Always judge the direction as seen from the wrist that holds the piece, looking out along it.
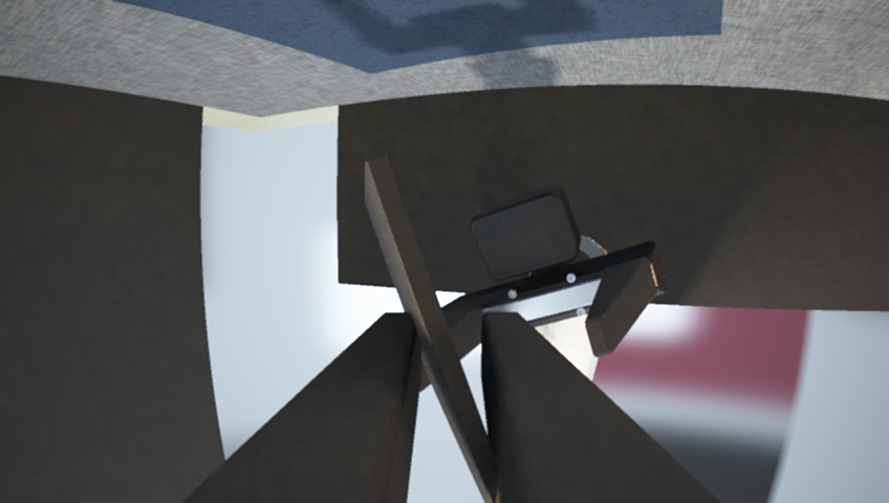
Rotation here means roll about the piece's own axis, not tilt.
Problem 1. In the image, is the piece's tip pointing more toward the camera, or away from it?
away

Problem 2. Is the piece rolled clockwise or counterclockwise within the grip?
counterclockwise
